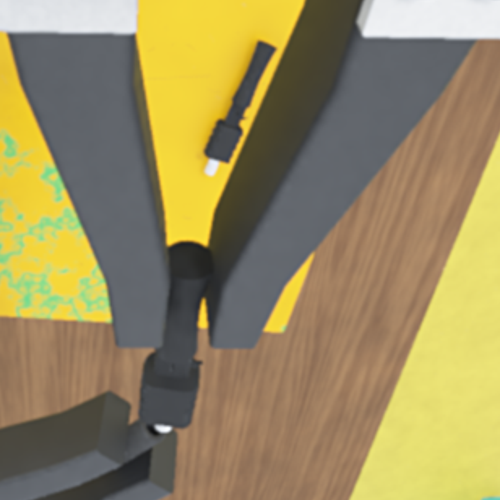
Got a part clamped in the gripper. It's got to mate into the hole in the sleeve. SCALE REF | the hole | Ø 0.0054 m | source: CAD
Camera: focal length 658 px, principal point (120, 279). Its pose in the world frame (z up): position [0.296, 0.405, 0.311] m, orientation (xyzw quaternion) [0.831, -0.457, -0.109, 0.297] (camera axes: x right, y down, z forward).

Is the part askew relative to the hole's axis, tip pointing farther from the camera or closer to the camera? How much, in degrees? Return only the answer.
27 deg farther
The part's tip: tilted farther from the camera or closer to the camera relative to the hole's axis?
Farther
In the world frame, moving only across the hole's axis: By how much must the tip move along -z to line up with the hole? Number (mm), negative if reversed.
0
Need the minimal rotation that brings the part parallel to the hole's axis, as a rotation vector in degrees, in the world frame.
[8, 3, -32]
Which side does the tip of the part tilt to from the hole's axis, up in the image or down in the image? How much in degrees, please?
20 deg down
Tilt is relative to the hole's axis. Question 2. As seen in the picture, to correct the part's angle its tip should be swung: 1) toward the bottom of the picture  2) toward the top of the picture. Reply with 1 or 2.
2
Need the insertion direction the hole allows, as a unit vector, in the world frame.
[-0.97, 0.00, -0.24]
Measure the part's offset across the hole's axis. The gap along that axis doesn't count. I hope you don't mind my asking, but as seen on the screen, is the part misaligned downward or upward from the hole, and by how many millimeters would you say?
Downward, 1 mm
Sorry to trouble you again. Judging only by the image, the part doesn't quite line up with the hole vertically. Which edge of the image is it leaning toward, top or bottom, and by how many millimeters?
Bottom, 1 mm
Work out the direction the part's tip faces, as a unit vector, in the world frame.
[-0.80, -0.55, -0.25]
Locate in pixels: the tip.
(163, 424)
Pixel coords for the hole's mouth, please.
(153, 426)
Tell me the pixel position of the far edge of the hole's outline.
(159, 423)
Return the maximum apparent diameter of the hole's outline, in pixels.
20
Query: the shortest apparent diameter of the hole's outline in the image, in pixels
14
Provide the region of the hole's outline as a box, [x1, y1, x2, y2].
[145, 417, 161, 436]
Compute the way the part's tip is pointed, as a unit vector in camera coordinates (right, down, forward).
[-0.02, 0.63, 0.78]
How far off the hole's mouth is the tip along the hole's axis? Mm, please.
3 mm
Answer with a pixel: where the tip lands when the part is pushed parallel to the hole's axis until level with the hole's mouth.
(157, 427)
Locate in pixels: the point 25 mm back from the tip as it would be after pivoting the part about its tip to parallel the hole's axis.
(223, 385)
